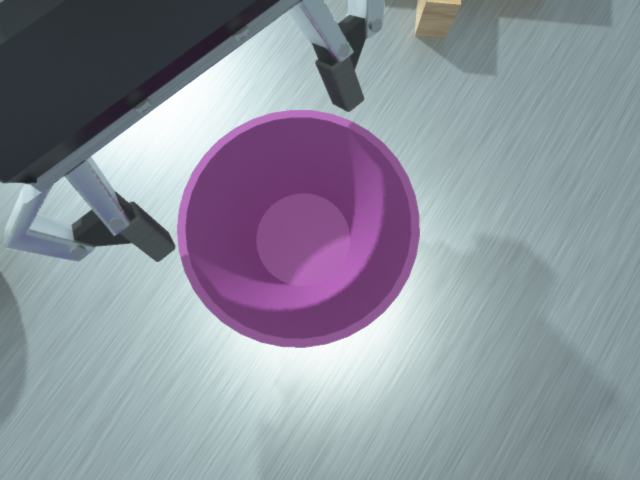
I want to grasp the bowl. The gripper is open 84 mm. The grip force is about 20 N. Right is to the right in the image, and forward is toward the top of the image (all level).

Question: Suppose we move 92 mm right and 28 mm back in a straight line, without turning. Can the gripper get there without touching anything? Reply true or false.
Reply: true
